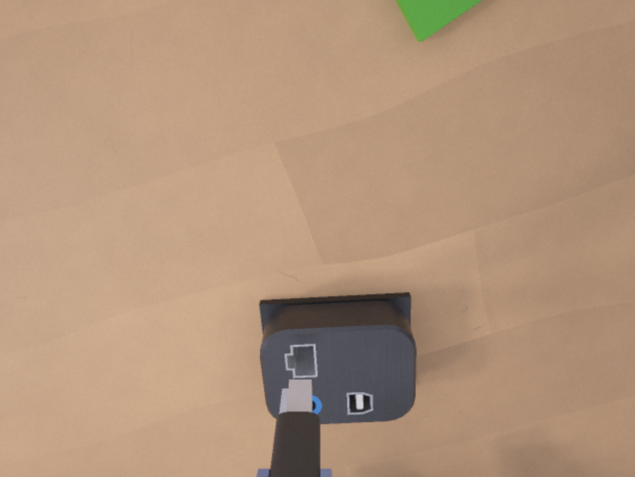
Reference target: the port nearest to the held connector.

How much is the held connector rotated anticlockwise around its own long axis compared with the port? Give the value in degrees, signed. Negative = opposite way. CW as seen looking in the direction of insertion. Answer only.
-3
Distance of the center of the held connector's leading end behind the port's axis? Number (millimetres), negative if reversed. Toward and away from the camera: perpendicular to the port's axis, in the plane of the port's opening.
-2
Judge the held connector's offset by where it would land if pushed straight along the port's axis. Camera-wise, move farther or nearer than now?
Farther
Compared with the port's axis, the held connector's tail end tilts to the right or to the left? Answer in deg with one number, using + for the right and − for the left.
0
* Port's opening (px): (304, 361)
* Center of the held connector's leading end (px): (300, 394)
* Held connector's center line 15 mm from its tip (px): (298, 433)
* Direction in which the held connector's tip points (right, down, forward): [0.01, -0.37, 0.93]
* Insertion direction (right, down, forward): [0.01, -0.37, 0.93]
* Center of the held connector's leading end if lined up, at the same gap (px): (302, 400)
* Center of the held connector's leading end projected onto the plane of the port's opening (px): (303, 356)
